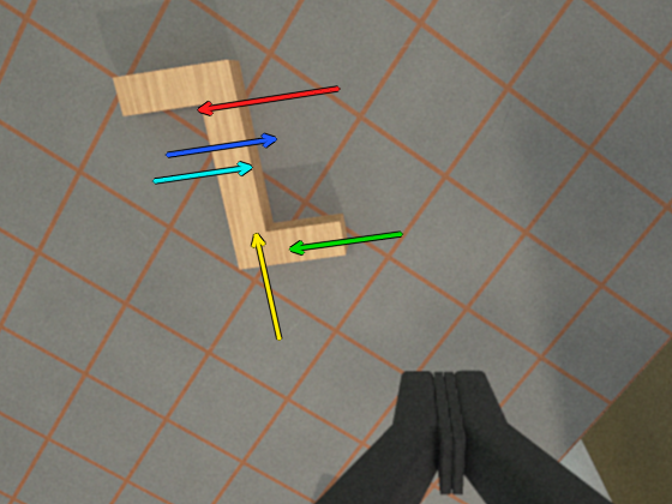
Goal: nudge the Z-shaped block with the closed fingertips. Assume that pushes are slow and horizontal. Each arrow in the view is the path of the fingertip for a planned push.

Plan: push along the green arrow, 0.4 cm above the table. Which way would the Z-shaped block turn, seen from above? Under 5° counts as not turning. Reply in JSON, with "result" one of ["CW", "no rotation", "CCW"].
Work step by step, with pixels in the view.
The push goes from [400, 234] to [292, 249].
In the view, it goes mostly left.
The center of mass is at [239, 167].
The push's line passes below the center of mass.
Pushing left, below the center of mass, turns it clockwise.
Answer: {"result": "CW"}
